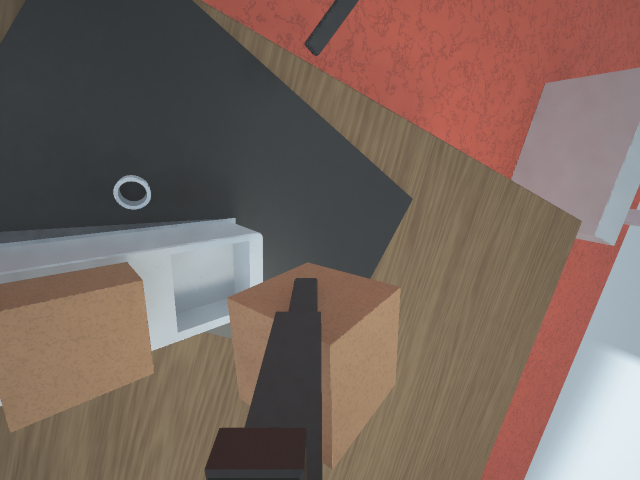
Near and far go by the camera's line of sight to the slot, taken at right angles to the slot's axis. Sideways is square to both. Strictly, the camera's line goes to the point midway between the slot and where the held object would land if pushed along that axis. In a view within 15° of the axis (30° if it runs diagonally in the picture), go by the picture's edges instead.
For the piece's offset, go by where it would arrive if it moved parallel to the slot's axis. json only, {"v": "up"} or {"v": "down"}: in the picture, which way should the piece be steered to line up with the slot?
{"v": "down"}

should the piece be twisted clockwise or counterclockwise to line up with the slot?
clockwise

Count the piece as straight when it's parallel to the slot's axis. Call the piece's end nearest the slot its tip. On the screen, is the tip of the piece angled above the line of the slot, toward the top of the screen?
No

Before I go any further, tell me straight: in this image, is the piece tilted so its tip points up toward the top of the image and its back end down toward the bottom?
No

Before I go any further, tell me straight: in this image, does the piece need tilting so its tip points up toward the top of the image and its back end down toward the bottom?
Yes

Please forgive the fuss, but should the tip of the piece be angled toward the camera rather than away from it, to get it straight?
No

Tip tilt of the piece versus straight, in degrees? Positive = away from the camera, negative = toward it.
-3°
